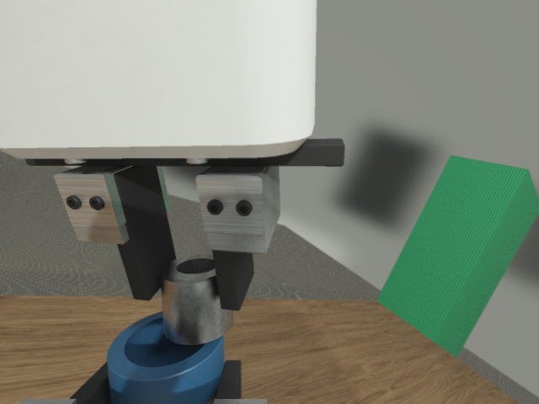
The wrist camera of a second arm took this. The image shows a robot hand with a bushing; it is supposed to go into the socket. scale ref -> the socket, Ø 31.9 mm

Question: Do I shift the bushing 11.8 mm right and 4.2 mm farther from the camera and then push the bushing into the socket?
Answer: No. That move goes the wrong way. Shift the bushing 11.8 mm left and 4.2 mm farther from the camera. Then guide it straight in.
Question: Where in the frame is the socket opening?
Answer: (169, 336)
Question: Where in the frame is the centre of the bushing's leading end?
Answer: (199, 321)
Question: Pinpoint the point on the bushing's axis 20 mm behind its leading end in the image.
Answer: (197, 274)
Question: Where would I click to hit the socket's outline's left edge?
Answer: (124, 345)
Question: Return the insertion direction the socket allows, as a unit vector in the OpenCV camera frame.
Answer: [0.00, 0.99, 0.15]
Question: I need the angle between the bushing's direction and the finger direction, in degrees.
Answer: 14.1°
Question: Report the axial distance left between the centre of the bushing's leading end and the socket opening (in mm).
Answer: 6.5 mm
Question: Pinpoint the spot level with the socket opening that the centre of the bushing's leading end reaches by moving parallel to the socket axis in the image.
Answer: (200, 336)
